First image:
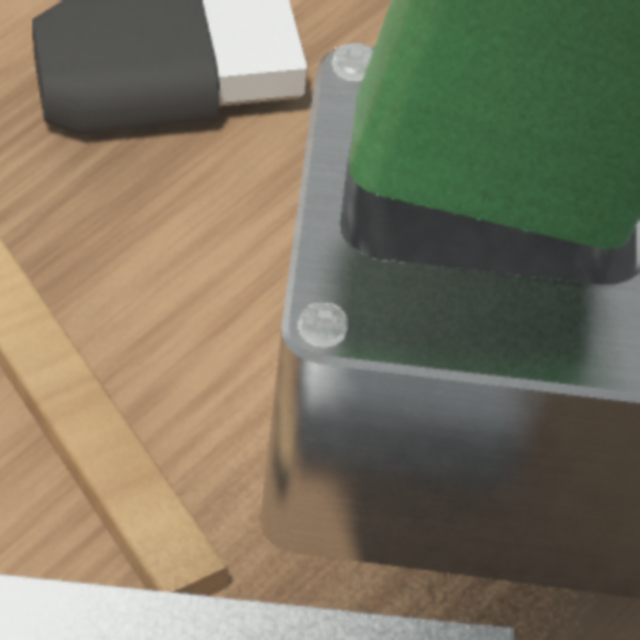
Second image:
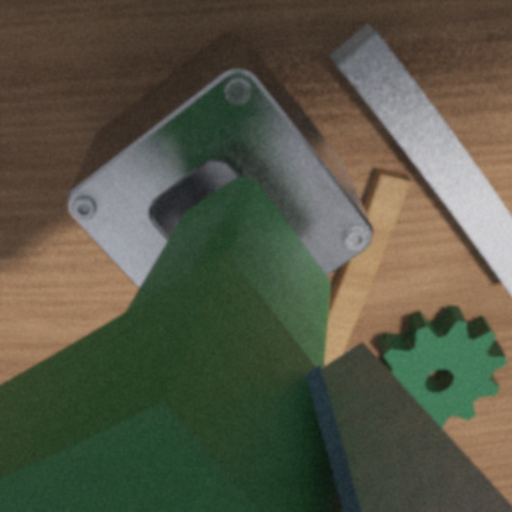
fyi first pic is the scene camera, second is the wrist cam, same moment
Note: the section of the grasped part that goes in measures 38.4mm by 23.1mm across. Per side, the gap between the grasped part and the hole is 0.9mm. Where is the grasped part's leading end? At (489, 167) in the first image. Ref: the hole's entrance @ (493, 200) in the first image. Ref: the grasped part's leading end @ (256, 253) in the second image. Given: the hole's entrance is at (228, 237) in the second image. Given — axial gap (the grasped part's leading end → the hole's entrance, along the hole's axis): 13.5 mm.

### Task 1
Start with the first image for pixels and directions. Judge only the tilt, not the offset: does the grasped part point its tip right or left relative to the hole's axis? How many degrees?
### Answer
left, 8.9°
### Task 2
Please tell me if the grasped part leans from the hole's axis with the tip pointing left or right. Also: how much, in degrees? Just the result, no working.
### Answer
left, 8.9°
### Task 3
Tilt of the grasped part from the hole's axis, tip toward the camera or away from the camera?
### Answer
toward
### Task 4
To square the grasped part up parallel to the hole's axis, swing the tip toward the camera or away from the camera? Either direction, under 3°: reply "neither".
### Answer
away
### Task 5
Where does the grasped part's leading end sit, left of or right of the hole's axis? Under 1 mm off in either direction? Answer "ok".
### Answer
left
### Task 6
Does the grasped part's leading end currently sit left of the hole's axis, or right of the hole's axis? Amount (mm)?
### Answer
left, 2 mm
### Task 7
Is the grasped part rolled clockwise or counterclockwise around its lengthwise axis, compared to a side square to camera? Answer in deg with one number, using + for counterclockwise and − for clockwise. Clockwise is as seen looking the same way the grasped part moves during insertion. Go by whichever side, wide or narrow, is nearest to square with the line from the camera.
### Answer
13.6
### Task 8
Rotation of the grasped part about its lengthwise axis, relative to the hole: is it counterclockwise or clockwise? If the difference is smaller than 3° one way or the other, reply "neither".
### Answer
neither
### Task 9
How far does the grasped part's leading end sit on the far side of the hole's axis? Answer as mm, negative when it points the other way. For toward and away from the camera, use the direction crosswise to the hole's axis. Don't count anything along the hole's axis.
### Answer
-7
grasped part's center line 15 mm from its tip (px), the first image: (527, 82)
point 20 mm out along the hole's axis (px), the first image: (517, 98)
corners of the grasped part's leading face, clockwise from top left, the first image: (362, 84), (621, 147), (623, 254), (350, 188)
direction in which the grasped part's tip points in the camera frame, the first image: [-0.16, 0.63, 0.76]
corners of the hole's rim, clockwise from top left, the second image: (144, 210), (218, 155), (308, 263), (235, 311)
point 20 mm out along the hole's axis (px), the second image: (229, 275)
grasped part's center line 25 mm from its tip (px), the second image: (242, 299)
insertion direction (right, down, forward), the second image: [0.10, -0.31, 0.95]
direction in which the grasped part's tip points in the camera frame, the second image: [0.27, -0.24, 0.93]
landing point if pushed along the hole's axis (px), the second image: (253, 229)
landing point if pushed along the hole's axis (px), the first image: (474, 234)
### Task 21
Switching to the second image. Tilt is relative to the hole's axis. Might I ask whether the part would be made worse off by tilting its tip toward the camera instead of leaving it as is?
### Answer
No
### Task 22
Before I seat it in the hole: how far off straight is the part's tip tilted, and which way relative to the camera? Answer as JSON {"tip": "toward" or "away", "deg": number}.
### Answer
{"tip": "away", "deg": 5.2}
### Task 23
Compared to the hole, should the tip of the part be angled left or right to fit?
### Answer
Left.
